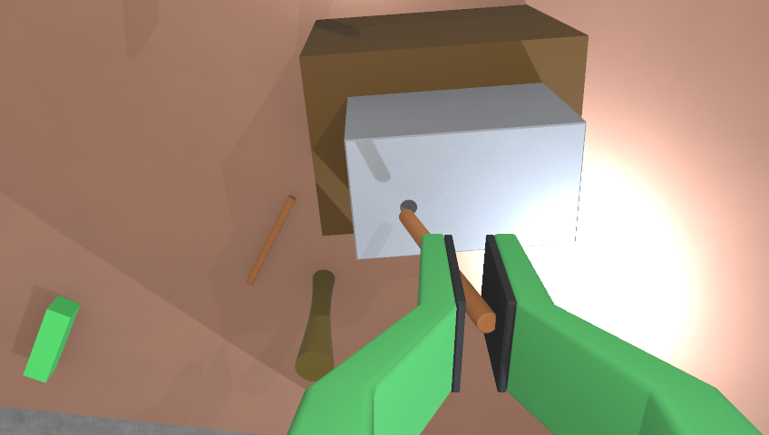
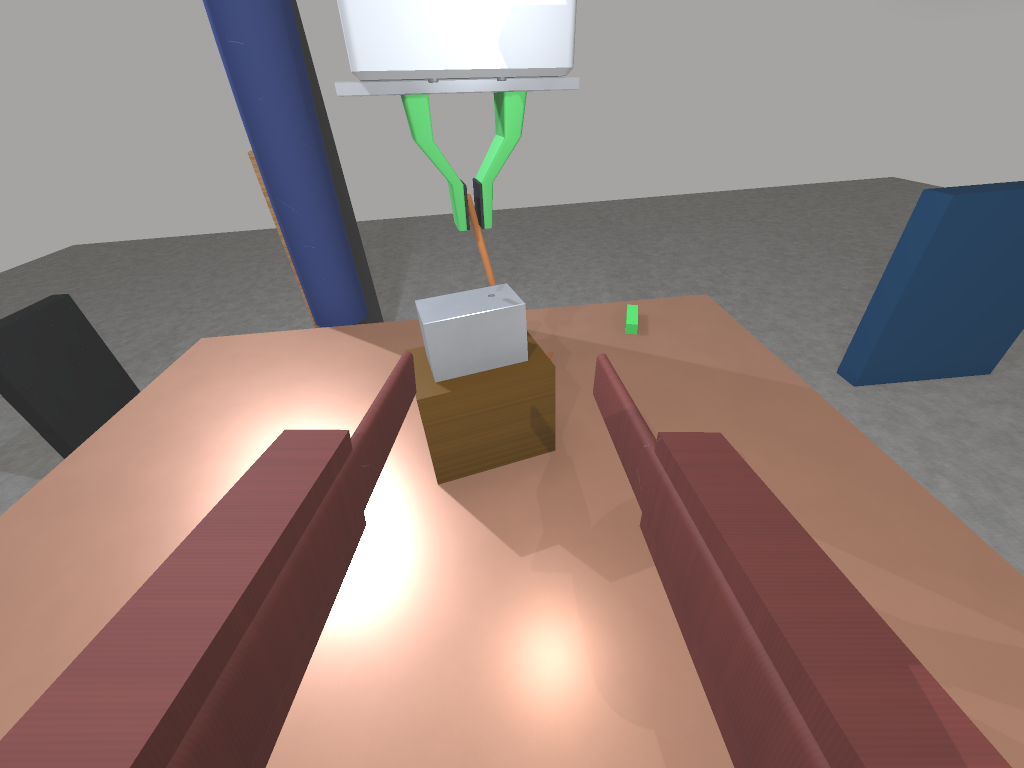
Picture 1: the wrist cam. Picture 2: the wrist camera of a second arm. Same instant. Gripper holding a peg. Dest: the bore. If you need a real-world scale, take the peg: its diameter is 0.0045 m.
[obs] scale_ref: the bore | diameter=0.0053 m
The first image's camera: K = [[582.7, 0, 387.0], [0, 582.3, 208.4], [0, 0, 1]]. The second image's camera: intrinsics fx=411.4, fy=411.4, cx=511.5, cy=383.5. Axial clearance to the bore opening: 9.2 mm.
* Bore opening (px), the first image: x=408, y=207
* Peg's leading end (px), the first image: x=406, y=216
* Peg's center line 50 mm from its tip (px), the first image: x=466, y=294
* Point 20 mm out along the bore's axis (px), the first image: x=413, y=239
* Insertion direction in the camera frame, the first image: [-0.04, -0.44, 0.90]
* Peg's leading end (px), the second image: x=492, y=284
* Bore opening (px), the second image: x=491, y=295
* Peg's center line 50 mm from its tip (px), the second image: x=472, y=215
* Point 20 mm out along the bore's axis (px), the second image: x=488, y=268
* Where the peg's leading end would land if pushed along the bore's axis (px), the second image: x=493, y=296
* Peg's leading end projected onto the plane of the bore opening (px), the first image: x=404, y=202
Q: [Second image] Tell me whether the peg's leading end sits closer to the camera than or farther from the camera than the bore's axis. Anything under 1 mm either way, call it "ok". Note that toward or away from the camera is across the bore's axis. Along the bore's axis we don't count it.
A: Closer
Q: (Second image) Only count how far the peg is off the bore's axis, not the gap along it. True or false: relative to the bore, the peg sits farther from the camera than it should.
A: False
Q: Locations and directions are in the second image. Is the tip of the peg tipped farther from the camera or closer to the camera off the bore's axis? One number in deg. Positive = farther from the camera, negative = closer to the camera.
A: 9
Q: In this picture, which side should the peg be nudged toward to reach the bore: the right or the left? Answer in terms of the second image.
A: It should be nudged toward the left.
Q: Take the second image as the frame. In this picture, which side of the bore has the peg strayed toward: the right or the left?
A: It has strayed toward the right.
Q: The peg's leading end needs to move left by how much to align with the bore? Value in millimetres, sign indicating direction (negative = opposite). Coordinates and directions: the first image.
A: -1.1
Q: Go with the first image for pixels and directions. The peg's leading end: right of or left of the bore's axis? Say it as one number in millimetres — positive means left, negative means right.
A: 1.1
